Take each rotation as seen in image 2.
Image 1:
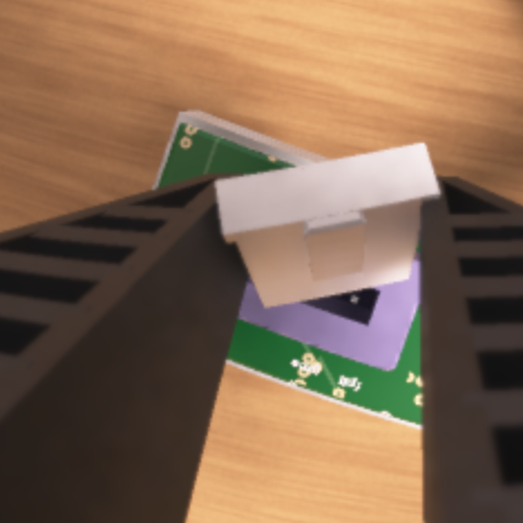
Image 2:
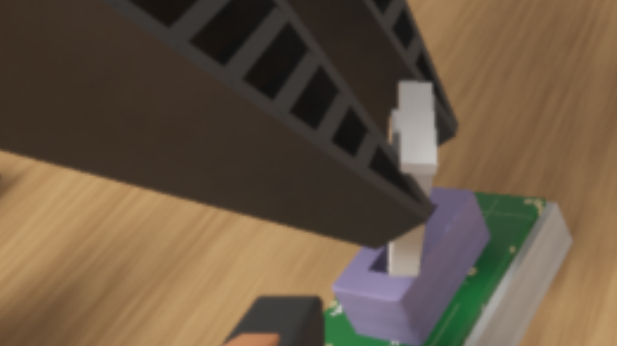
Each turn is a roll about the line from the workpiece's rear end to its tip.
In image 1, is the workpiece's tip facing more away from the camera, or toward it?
Away

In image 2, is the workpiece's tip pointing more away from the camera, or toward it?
Away

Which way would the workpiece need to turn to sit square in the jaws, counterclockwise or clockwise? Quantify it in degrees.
Clockwise, 15 degrees
